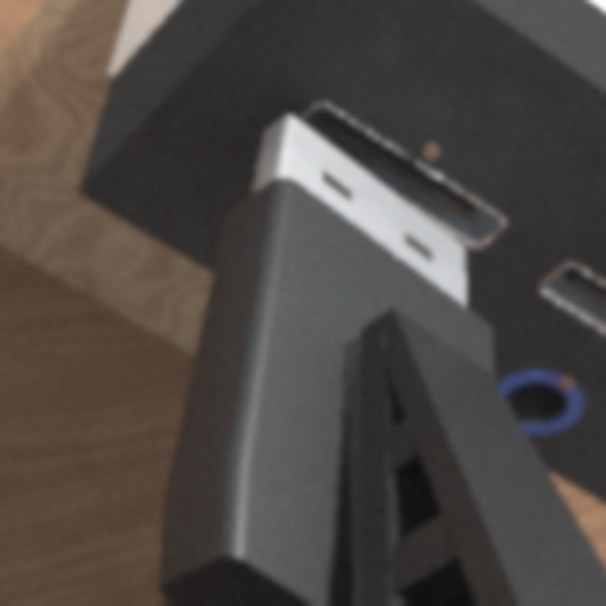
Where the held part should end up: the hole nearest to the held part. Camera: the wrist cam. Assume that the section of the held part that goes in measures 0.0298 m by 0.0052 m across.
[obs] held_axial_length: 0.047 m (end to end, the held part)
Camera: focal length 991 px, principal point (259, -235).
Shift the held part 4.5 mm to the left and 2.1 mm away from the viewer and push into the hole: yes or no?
No. That move goes the wrong way. Swing the held part's rear end 5 degrees to the right and 3 degrees toward the viewer, pivoting on its tip. Turn it 4 degrees anticlockwise, as seen from its rear end. Move the held part 4.5 mm to the right and 2.1 mm away from the viewer. Then push it straight in.
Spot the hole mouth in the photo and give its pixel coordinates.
(400, 177)
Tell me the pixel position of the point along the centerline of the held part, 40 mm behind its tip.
(339, 565)
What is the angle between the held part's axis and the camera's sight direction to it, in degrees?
49 degrees
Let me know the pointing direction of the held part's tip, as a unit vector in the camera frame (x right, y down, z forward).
[0.15, -0.44, 0.89]
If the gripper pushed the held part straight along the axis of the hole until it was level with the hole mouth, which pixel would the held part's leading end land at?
(364, 165)
